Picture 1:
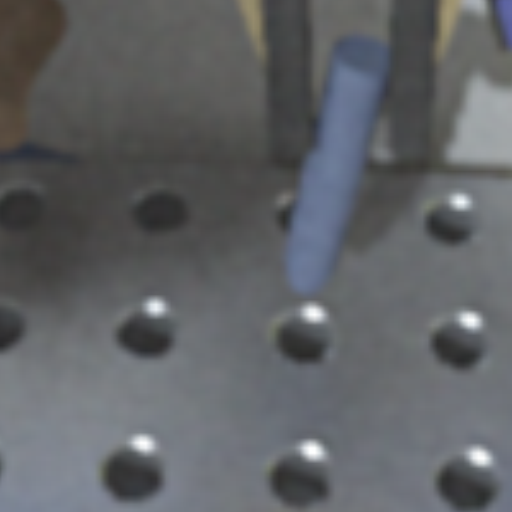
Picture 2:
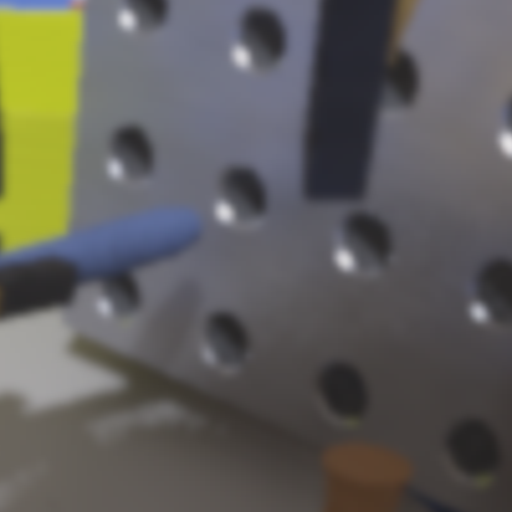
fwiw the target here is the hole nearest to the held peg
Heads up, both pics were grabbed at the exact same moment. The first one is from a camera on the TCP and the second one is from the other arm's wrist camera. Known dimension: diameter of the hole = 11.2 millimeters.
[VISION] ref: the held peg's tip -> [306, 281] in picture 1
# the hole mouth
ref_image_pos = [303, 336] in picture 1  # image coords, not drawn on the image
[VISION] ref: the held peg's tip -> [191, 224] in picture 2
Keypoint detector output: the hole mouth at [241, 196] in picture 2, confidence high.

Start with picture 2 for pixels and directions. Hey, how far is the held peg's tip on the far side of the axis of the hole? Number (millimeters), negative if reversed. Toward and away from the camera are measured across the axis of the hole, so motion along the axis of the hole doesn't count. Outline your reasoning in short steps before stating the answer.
Picture 2: tip at [191, 224], hole at [241, 196]
Picture 1: tip at [306, 281], hole at [303, 336]
Let g be the gap along the axis, d the offset away from picture 2's camera, and s the offset downward in picture 2
s ≈ 2.7 mm
In picture 2 it looks 9.9 mm out along the axis: 0.68 g + 0.74 d = 9.9
In picture 1 it looks -0.3 mm across the axis (right is positive): 0.87 d - 0.49 s = -0.3
Solving: g = 13.3 mm, d = 1.2 mm
Answer: 1.2

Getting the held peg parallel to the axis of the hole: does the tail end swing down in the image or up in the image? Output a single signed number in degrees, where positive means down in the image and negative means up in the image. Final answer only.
-2

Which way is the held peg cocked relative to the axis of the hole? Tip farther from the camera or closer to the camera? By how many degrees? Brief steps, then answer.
Tip at [191, 224]
20 mm back along its center line: [104, 251]
If it were straight, that would be at [113, 244]
The difference has a component of 11.9 px farther from the camera
At about 3.9 px/mm, that's 11.9 / 3.9 = 3.1 mm
Its tail end leans asin(3.1 / 20) = 9° that way, so its tip points closer to the camera
Answer: Closer, 9 degrees
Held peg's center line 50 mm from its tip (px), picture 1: [362, 61]
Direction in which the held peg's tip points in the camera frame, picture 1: [-0.19, 0.60, 0.78]
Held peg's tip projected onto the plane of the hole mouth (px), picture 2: [240, 212]
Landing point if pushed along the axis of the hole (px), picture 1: [303, 323]

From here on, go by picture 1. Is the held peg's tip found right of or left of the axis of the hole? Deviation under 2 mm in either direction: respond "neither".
neither
